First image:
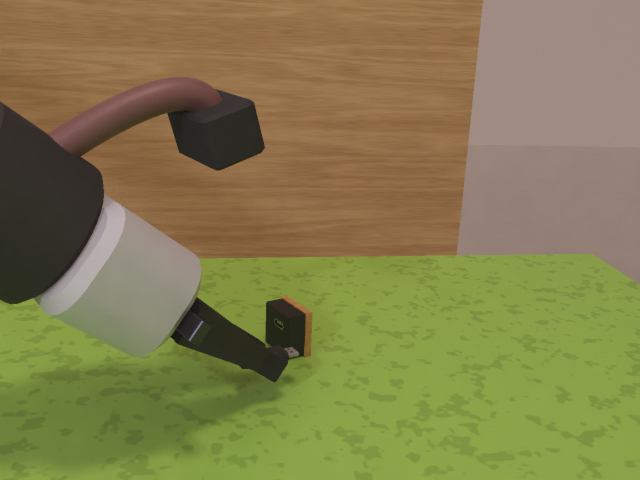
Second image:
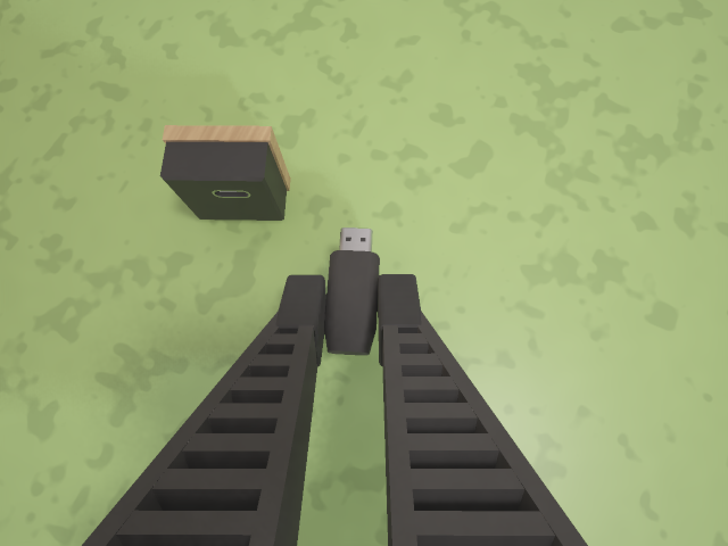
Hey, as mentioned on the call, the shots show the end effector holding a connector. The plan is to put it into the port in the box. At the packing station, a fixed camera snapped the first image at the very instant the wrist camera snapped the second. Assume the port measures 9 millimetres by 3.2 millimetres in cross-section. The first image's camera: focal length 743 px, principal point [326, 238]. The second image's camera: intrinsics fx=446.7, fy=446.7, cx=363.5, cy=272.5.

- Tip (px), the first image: [295, 351]
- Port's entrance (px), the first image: [278, 323]
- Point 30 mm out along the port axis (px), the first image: [230, 334]
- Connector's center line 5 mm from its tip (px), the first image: [286, 353]
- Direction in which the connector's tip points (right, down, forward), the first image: [0.85, -0.09, 0.52]
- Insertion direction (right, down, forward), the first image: [0.83, -0.13, 0.54]
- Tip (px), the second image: [356, 229]
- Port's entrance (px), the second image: [231, 193]
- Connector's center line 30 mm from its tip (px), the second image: [348, 346]
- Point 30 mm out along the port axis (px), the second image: [217, 305]
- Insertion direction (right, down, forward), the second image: [0.03, -0.96, 0.30]
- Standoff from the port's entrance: 9 mm
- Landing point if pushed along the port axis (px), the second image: [357, 196]
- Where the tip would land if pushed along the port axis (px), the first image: [310, 347]

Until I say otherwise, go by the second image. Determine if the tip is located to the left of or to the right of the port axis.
Right

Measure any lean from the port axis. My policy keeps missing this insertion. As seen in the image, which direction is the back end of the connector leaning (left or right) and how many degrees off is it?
Left, 2 degrees

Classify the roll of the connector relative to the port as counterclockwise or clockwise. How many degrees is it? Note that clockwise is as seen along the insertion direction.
0°

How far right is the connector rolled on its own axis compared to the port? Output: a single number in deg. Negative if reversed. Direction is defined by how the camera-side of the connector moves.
0

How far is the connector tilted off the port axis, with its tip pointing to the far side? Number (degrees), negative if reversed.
+2

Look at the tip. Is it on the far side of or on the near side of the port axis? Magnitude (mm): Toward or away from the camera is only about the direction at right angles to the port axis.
Near side, 7 mm

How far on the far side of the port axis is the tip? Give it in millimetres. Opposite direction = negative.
-7

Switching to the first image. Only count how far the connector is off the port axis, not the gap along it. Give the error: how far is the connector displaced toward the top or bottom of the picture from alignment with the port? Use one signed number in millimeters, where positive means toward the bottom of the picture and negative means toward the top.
+16 mm
